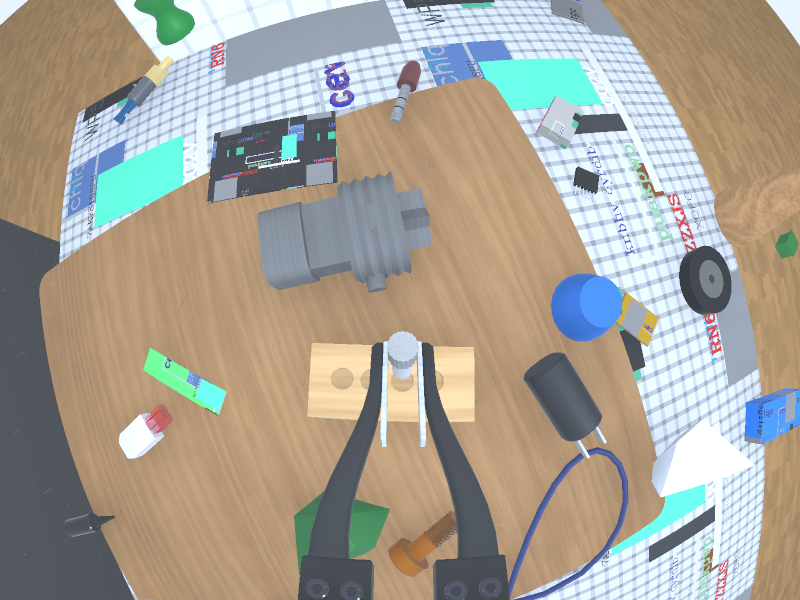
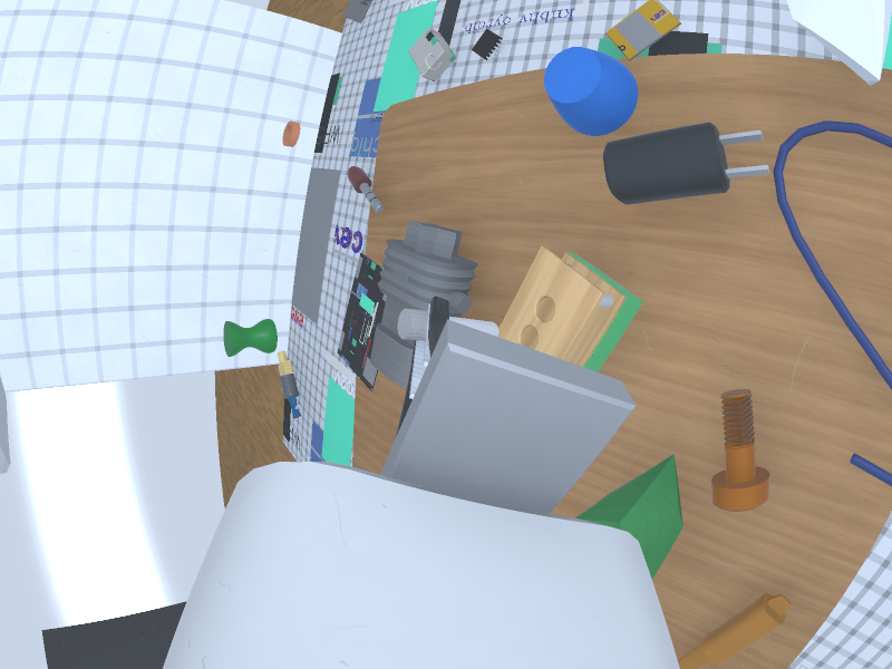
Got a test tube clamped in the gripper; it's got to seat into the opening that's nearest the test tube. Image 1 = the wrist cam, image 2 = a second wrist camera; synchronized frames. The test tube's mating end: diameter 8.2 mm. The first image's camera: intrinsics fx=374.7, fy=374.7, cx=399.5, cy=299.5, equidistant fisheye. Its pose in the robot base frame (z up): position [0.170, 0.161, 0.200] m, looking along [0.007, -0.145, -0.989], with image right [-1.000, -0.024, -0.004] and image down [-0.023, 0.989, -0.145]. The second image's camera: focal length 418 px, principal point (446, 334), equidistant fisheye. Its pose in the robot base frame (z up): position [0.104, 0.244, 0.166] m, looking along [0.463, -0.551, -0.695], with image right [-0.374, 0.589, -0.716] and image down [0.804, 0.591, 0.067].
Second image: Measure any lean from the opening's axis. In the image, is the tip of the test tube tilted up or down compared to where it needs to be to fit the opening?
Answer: down

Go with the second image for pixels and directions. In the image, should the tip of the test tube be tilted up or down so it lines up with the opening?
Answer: up

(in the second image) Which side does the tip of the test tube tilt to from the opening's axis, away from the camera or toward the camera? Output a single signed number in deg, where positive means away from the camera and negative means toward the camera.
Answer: -5

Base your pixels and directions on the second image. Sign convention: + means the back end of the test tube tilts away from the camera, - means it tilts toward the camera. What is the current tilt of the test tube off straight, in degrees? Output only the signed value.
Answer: +5

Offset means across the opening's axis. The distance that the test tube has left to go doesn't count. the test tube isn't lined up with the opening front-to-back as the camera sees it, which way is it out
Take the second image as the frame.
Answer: back, away from the camera

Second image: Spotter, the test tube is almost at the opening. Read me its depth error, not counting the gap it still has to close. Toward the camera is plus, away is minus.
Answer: -2.5 mm
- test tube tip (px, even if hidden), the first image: (402, 370)
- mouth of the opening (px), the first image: (402, 380)
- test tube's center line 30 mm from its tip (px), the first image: (402, 351)
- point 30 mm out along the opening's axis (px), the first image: (402, 374)
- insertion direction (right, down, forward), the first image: [0.00, 0.29, 0.96]
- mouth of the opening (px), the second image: (528, 337)
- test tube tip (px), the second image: (492, 332)
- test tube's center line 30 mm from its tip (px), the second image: (423, 325)
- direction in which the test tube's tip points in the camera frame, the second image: [0.84, 0.08, 0.54]
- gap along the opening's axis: 17.7 mm
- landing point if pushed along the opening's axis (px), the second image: (523, 333)
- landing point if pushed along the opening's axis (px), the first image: (401, 374)

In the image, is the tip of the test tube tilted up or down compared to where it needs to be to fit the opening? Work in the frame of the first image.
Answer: down
